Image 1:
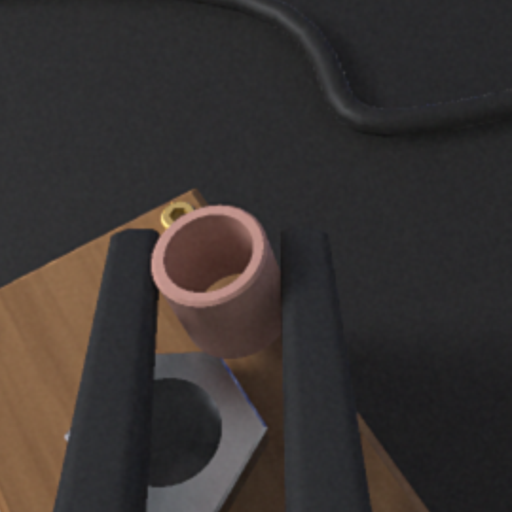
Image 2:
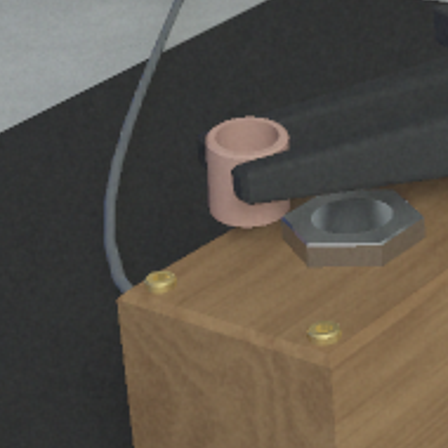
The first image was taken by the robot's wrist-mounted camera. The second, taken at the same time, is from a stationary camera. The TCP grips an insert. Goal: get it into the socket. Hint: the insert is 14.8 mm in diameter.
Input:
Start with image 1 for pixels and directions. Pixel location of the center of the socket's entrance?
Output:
[164, 430]
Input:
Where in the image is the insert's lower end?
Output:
[237, 309]
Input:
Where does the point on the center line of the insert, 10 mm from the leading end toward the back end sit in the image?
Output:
[217, 271]
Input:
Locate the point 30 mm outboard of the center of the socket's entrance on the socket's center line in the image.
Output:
[111, 317]
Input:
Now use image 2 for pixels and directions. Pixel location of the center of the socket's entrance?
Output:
[352, 215]
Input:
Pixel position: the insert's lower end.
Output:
[249, 205]
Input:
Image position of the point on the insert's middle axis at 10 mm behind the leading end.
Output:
[248, 158]
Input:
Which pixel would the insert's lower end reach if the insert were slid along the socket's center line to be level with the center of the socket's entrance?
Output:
[250, 216]
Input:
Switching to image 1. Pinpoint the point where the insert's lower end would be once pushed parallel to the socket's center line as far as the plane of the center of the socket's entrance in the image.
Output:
[238, 317]
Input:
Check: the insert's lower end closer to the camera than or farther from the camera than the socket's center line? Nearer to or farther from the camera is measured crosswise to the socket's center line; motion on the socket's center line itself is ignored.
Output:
Farther
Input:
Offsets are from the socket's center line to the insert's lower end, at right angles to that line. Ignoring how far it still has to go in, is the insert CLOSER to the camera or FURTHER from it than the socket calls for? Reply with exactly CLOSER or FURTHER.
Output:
FURTHER
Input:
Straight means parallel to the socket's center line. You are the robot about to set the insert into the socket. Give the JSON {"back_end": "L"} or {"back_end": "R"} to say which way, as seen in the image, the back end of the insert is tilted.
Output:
{"back_end": "L"}
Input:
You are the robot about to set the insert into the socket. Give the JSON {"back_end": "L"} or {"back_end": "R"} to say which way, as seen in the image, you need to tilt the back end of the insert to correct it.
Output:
{"back_end": "R"}
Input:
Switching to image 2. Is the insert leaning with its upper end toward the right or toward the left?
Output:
Its upper end is leaning toward the right.
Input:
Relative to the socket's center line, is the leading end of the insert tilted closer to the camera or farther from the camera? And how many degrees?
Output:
7.5° farther
